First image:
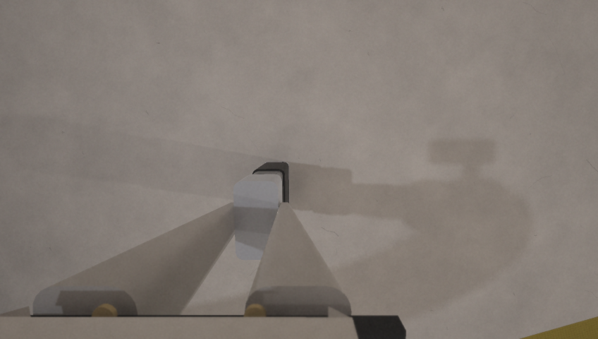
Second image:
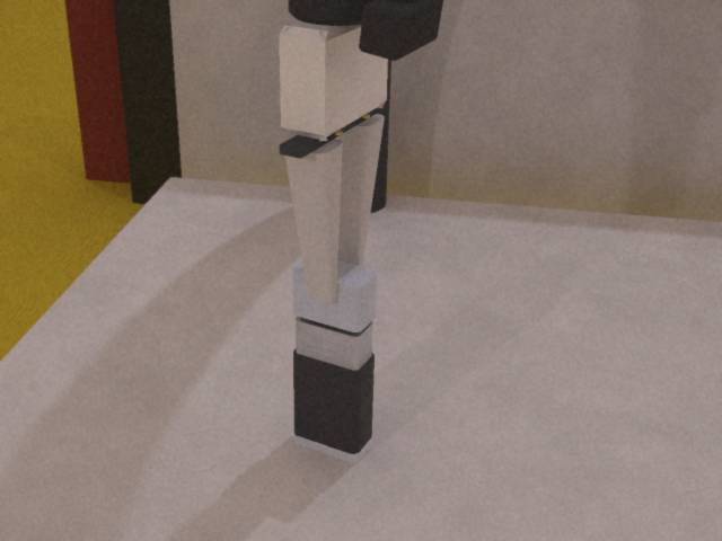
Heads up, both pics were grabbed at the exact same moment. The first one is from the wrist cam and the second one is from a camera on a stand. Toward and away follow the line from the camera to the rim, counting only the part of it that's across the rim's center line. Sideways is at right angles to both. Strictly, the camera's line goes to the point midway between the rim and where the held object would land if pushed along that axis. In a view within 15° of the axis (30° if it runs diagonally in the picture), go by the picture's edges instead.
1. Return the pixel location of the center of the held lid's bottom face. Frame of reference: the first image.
(263, 207)
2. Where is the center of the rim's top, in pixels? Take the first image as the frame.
(264, 206)
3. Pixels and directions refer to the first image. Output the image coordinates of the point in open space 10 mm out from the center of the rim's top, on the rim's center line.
(262, 209)
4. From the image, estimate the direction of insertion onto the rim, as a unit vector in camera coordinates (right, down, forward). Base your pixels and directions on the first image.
[0.01, -0.12, 0.99]
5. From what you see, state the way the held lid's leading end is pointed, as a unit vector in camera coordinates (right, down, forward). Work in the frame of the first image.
[0.01, -0.11, 0.99]
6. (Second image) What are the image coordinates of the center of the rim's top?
(334, 320)
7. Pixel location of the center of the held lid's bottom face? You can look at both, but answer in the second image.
(334, 314)
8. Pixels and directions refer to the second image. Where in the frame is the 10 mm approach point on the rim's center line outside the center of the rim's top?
(334, 306)
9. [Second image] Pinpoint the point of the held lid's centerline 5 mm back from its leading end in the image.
(334, 307)
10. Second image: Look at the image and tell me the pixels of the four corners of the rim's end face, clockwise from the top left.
(293, 319), (312, 303), (374, 321), (357, 338)
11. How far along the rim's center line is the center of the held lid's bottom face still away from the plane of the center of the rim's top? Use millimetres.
4 mm
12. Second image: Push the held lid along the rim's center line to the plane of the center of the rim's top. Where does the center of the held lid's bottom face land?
(334, 320)
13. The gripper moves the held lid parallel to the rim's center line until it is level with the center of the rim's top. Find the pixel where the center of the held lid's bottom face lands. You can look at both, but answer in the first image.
(264, 206)
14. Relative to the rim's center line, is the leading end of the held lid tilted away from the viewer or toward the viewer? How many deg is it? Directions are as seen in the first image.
0 degrees
